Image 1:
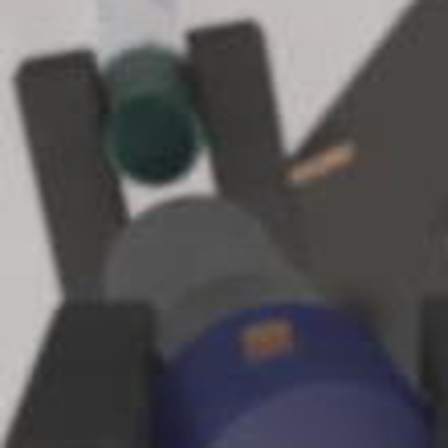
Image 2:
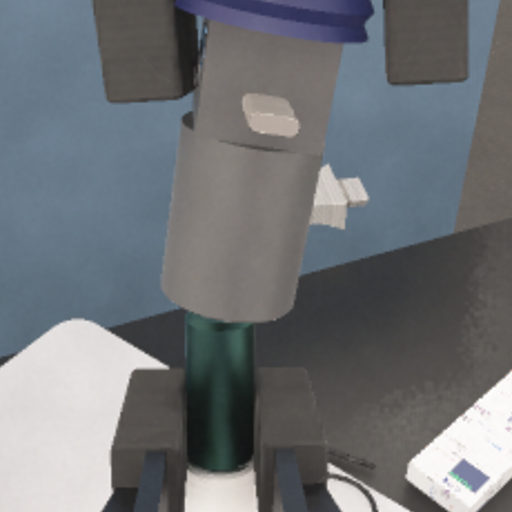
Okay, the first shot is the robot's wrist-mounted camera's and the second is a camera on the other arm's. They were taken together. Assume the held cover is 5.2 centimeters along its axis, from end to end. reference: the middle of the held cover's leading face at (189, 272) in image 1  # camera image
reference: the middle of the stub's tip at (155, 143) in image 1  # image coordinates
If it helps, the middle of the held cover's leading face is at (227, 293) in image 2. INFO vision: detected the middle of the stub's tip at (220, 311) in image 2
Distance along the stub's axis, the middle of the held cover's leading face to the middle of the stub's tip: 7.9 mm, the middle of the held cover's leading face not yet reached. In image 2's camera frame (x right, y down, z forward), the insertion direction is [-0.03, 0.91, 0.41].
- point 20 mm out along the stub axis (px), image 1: (161, 197)
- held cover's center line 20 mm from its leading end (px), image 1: (231, 347)
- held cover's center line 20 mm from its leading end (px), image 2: (249, 155)
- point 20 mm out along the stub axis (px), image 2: (219, 186)
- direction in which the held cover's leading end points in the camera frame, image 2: [-0.18, 0.87, 0.45]
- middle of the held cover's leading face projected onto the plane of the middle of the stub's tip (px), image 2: (227, 344)
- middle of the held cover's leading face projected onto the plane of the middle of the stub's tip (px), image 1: (186, 249)
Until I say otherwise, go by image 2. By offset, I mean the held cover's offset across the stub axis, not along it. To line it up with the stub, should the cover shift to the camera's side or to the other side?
the other side
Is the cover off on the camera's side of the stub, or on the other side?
the camera's side
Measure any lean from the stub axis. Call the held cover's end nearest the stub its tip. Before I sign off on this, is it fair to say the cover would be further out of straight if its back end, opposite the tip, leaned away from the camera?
No
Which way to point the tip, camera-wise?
Toward the camera.
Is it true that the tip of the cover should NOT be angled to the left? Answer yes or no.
yes
